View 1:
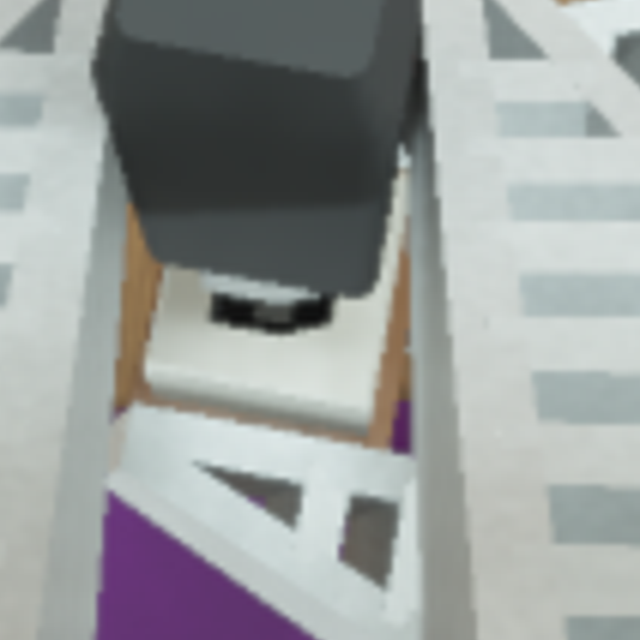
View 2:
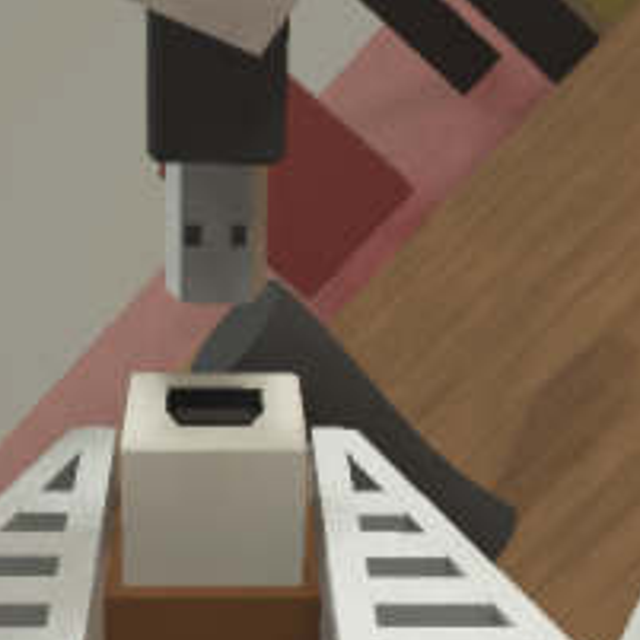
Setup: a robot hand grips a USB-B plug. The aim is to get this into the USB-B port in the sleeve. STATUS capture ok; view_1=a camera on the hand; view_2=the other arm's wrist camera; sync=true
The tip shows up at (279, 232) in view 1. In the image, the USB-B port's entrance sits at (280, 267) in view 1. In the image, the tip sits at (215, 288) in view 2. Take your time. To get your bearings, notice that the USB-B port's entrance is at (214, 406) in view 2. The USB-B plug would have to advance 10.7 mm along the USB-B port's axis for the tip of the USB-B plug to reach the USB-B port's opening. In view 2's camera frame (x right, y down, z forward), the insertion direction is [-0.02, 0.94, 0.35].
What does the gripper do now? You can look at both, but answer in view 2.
It's lined up and straight, so slide it straight in.
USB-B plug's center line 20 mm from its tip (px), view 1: (274, 154)
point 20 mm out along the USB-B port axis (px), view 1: (277, 198)
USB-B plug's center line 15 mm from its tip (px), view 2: (217, 107)
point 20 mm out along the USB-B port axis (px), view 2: (216, 178)
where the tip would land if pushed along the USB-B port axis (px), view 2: (214, 406)
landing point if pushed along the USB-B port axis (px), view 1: (281, 267)
